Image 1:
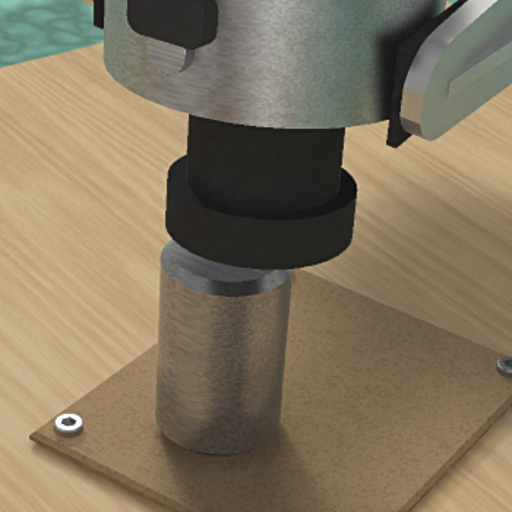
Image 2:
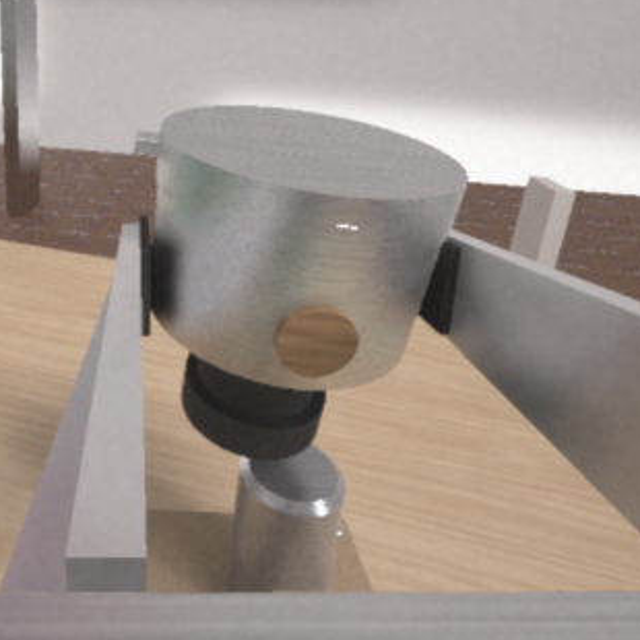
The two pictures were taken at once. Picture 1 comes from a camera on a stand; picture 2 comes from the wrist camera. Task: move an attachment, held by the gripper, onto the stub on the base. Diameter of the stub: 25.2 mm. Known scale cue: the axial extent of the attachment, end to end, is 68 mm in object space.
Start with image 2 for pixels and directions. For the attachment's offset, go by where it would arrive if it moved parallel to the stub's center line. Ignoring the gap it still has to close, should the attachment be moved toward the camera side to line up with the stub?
Yes
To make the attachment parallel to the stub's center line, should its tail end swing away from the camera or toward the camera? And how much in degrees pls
Away, 4 degrees
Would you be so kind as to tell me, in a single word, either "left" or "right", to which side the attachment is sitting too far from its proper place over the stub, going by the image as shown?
left
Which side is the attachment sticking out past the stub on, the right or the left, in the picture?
left
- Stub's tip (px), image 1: [227, 251]
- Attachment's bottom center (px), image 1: [259, 229]
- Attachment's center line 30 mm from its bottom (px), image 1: [271, 69]
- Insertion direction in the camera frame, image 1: [-0.10, 0.82, 0.56]
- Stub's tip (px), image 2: [292, 466]
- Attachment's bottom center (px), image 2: [248, 405]
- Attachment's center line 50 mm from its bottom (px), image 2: [287, 223]
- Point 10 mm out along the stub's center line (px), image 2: [297, 432]
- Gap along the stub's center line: 12.1 mm
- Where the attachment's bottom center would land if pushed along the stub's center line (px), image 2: [243, 445]
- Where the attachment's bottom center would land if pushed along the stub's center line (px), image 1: [255, 285]
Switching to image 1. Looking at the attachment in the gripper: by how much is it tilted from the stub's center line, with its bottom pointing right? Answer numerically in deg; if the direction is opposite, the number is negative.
0
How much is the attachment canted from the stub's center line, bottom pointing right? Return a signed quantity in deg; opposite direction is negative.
0
